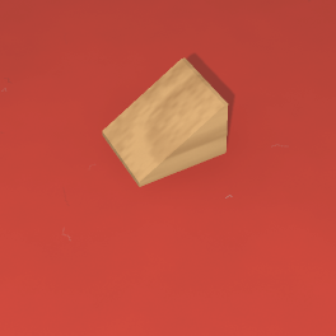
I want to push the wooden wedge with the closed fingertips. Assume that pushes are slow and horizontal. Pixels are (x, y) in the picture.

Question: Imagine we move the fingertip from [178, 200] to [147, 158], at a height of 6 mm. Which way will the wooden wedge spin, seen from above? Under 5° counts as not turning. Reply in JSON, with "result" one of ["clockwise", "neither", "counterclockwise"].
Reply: {"result": "clockwise"}
